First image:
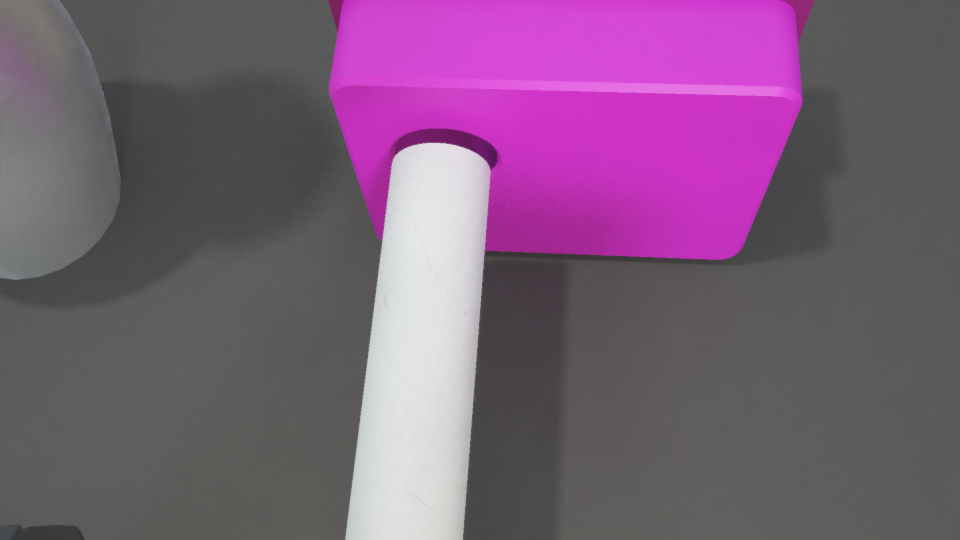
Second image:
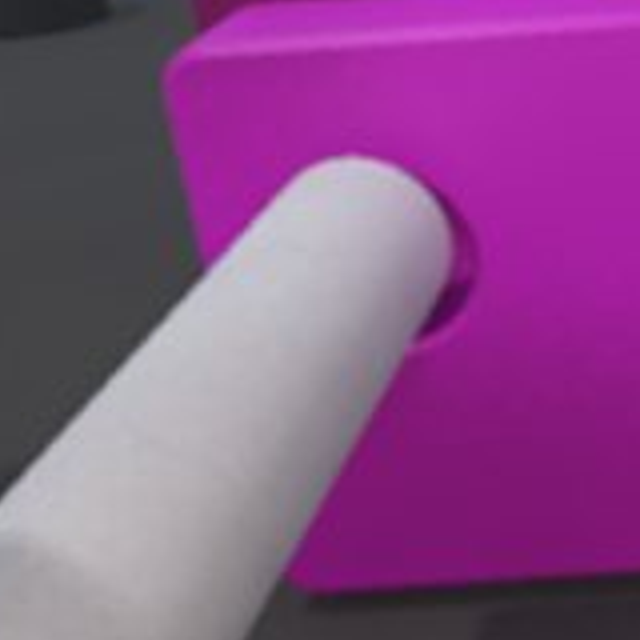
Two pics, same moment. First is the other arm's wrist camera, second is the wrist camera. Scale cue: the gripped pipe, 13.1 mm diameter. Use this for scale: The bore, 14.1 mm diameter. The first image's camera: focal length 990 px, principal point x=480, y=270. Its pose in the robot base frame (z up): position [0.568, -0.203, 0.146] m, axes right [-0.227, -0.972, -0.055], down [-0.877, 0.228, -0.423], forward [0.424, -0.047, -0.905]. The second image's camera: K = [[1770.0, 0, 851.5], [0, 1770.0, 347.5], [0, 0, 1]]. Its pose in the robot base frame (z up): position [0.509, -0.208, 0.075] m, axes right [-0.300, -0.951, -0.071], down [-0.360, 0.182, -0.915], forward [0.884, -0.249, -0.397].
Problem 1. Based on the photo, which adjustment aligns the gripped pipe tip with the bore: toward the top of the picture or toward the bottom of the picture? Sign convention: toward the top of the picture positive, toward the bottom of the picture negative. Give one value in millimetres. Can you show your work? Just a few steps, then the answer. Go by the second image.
Leading end at x=361, y=244, bore at x=379, y=263
Gap along the axis ≈ 3.3 mm
Pushed straight in, it lands at x=372, y=229
Its miss has a component of 34.1 px toward the top of the picture
Scale that way ≈ 12.57 px/mm
Offset = 34.1 / 12.57 = 2.7 mm
So: -2.7

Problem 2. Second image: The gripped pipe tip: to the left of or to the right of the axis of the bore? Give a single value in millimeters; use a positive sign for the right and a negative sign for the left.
-0.3
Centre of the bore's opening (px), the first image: x=445, y=159
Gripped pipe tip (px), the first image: x=441, y=169
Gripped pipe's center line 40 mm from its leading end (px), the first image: x=411, y=467
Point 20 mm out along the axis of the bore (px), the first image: x=432, y=293
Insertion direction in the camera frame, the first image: [0.07, -0.91, 0.42]
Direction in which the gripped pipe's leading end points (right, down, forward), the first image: [0.07, -0.91, 0.42]
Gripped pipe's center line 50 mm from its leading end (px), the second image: x=100, y=606
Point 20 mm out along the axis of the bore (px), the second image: x=306, y=371
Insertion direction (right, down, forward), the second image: [-0.01, -0.40, 0.92]
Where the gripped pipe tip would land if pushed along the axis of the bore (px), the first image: x=443, y=148

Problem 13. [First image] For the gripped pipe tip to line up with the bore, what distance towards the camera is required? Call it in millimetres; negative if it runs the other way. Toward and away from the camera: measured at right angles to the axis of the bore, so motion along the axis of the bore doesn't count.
-2.7

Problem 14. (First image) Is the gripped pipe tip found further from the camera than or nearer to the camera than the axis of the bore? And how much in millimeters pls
Nearer, 2.7 mm
